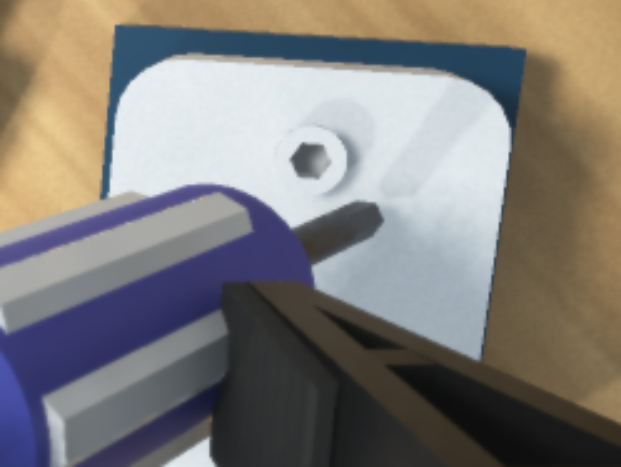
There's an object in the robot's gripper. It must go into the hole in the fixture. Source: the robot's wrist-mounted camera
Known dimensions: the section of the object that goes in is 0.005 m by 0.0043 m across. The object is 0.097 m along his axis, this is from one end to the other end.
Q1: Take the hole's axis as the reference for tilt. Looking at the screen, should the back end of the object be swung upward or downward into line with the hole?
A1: upward

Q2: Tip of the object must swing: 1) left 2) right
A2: 1

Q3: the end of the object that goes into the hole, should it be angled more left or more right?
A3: left

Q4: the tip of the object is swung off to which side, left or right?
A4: right

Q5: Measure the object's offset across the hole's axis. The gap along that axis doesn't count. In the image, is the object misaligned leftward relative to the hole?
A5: No

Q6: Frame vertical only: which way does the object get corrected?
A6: Toward the top
